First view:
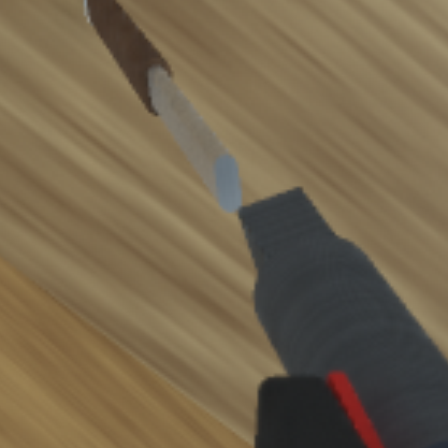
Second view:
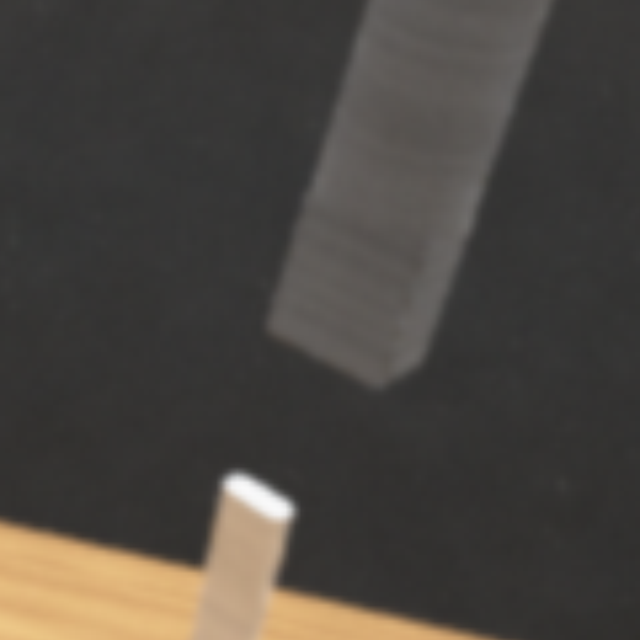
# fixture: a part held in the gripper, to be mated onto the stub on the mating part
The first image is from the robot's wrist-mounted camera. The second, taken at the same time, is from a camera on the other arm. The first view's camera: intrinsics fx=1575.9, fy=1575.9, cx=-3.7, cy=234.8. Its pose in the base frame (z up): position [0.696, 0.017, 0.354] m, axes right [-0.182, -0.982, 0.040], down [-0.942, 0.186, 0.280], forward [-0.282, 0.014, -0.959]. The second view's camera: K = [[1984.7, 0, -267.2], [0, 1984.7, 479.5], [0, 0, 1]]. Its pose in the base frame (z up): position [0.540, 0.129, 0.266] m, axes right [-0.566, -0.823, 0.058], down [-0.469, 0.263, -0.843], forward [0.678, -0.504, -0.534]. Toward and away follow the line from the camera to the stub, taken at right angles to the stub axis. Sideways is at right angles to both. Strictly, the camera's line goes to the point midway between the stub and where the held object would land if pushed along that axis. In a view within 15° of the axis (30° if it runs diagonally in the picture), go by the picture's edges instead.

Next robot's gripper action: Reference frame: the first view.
Tilt the part's rear end 4.2 deg toward the top of the picture, pivoting on its leading end. Twist it 9.9 deg clockwise, as seen from its rear end. Shift the part 3.3 mm left and 2.7 mm toward the top of the picture. Then guide it straight on.
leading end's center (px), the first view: (283, 243)
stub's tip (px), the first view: (228, 183)
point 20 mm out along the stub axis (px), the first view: (260, 227)
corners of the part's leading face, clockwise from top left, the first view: (235, 208), (300, 184), (329, 278), (266, 300)
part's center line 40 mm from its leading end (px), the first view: (382, 398)
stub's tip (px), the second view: (258, 496)
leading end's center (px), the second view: (342, 347)
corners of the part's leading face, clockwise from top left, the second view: (263, 330), (308, 305), (422, 363), (378, 390)
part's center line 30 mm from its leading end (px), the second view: (444, 42)
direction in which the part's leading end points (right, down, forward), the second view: [-0.10, 0.81, 0.58]
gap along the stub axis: 17.4 mm
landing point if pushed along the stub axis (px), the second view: (302, 505)
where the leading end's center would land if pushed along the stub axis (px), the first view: (253, 204)

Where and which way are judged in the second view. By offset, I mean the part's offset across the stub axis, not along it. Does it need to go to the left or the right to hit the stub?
left

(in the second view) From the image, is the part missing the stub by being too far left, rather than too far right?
No
